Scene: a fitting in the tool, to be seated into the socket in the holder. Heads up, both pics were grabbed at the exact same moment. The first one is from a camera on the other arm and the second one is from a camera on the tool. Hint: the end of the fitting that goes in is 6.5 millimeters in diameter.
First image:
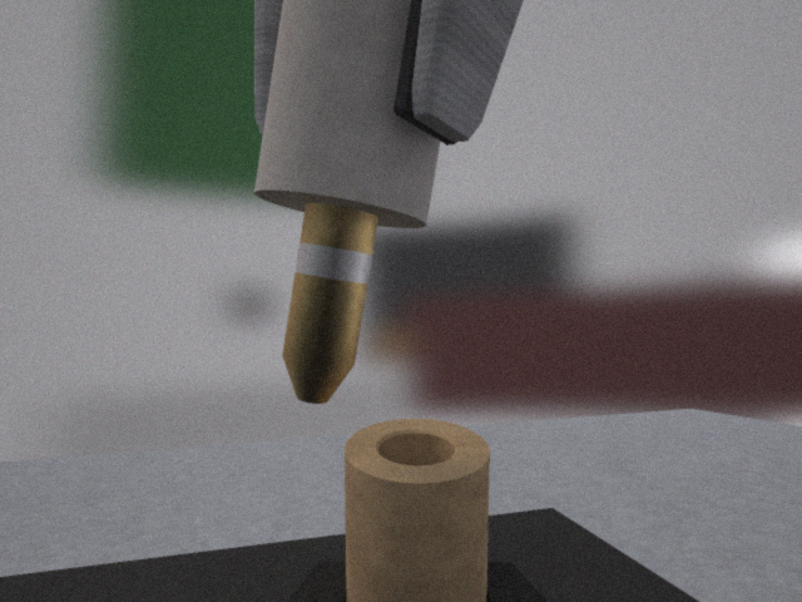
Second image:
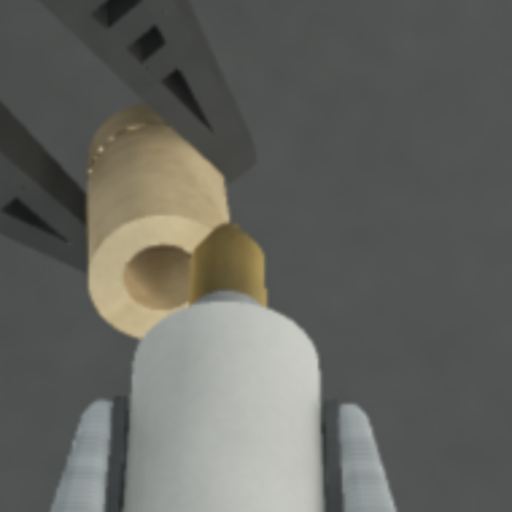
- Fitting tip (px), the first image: x=312, y=398
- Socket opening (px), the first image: x=416, y=445
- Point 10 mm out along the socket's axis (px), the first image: x=417, y=345
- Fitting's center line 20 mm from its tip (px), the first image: x=347, y=179
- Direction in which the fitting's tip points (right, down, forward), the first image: [-0.16, 0.99, 0.04]
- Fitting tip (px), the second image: x=227, y=234
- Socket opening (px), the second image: x=162, y=279
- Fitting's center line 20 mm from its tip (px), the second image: x=225, y=394
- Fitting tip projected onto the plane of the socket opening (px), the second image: x=223, y=203
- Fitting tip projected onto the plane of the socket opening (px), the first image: x=313, y=457

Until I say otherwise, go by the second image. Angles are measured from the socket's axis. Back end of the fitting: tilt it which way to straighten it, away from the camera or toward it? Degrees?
Toward the camera, 9°

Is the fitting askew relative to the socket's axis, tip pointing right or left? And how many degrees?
5 degrees right

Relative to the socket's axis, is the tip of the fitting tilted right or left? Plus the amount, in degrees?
5 degrees right

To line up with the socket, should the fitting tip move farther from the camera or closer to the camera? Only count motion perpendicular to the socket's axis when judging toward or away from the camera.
Farther

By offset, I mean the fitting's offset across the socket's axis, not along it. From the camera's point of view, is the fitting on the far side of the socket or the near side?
The near side
